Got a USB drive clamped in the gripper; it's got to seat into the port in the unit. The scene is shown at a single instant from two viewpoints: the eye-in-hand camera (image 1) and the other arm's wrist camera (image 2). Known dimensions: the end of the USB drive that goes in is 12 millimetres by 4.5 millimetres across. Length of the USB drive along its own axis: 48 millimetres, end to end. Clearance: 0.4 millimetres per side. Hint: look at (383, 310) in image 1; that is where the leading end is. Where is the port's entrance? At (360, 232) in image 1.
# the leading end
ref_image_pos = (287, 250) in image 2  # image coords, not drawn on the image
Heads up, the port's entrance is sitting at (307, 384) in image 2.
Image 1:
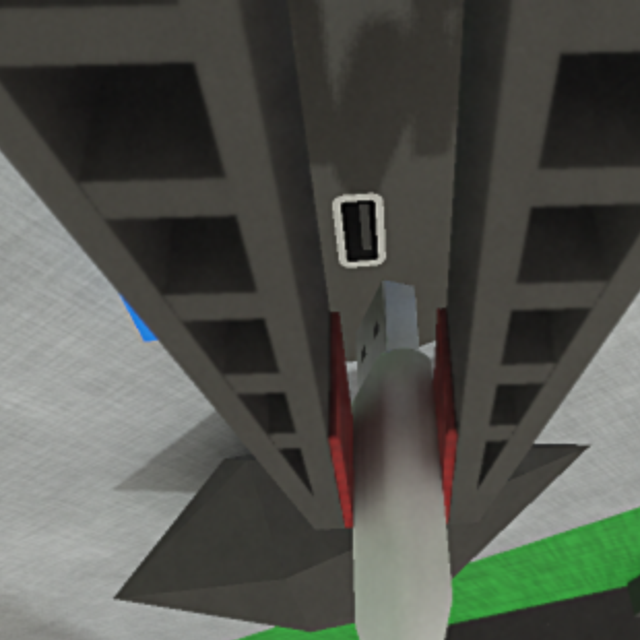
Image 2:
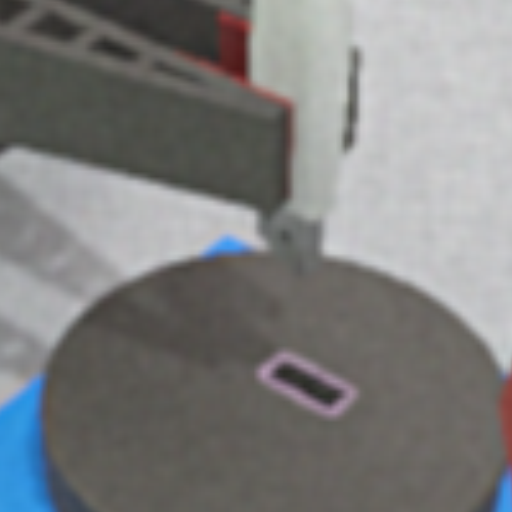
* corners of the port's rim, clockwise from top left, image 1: (339, 201), (375, 199), (378, 259), (346, 262)
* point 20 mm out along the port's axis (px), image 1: (371, 335)
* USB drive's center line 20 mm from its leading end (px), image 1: (391, 439)
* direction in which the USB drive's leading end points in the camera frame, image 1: [-0.06, -0.90, 0.43]
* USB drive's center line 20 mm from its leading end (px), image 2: (294, 138)
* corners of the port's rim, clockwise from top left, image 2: (265, 375), (284, 358), (350, 393), (330, 410)
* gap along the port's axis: 21.3 mm
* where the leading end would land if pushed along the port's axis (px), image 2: (278, 358)
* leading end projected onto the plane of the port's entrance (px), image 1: (370, 195)
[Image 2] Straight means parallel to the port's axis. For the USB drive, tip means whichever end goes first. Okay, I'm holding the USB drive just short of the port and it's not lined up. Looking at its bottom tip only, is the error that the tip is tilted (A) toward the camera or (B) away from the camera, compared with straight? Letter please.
B
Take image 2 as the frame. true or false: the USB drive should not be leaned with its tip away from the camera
true
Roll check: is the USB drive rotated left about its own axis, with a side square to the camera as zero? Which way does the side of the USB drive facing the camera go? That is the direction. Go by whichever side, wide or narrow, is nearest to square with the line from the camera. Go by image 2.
no
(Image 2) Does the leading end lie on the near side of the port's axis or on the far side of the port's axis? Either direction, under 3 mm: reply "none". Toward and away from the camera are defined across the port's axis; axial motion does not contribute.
far side
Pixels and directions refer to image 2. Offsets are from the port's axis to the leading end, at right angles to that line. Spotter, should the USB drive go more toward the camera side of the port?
Yes
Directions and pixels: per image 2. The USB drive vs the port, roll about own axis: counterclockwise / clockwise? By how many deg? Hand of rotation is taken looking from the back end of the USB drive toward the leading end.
21° clockwise
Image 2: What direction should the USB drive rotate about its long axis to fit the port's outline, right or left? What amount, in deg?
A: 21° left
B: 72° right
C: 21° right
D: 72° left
C
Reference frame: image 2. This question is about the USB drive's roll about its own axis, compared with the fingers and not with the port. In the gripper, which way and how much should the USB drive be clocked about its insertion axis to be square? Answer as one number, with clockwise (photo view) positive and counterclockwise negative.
-21°
